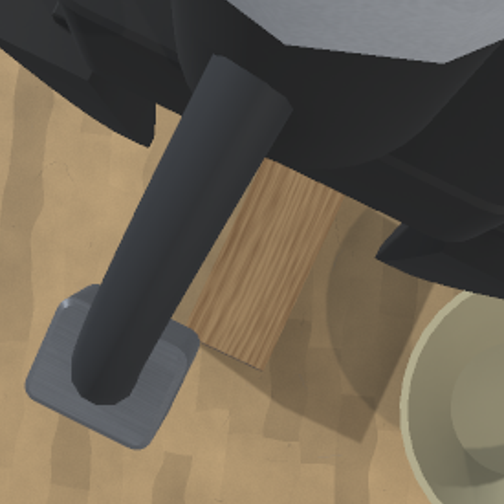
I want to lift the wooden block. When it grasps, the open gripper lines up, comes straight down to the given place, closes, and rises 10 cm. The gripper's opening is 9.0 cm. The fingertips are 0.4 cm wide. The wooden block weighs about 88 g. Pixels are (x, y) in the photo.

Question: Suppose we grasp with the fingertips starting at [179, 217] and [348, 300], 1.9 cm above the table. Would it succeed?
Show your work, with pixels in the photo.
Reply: Way in: clear.
The fingers overlap it by 1.7 cm from their tips.
Width at the pads: 4.0 cm
Once gripped, the pads press on it head-on.
Weight: about 88 g
Center of mass: [266, 258], 0.1 cm horizontally from the middle of where it's gripped
The pads can hold that.
Answer: Yes
